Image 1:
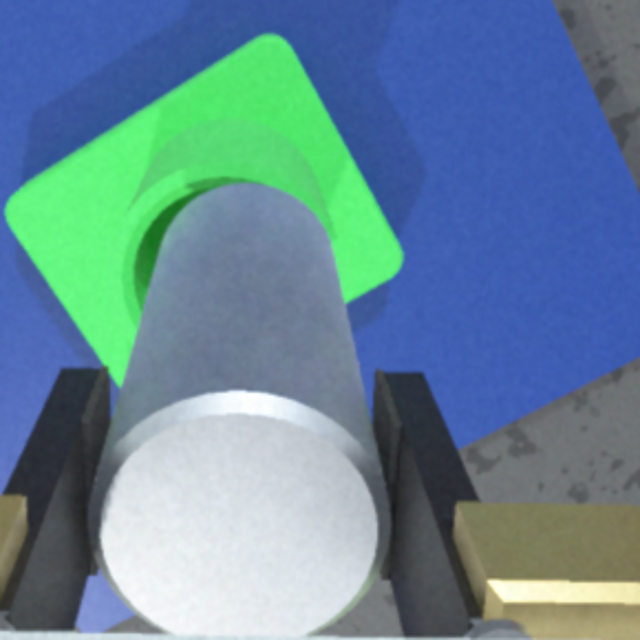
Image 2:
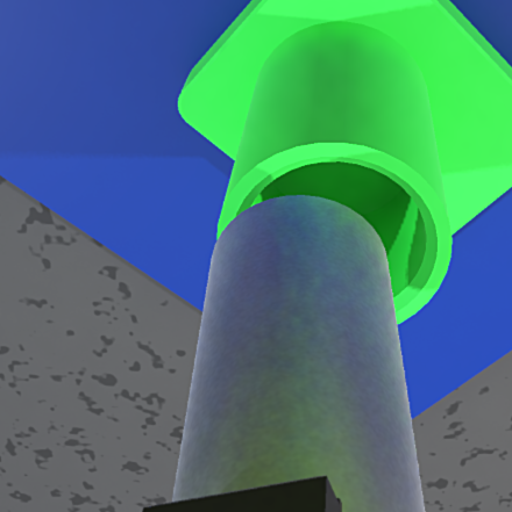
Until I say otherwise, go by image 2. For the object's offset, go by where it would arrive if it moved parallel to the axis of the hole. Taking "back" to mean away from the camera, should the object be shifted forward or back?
back
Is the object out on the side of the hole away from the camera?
No
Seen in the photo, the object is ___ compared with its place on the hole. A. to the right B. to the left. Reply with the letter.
B
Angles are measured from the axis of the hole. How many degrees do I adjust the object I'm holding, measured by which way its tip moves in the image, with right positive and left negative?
3.3°
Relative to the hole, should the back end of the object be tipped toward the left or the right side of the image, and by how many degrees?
Toward the left side, 3.3 degrees
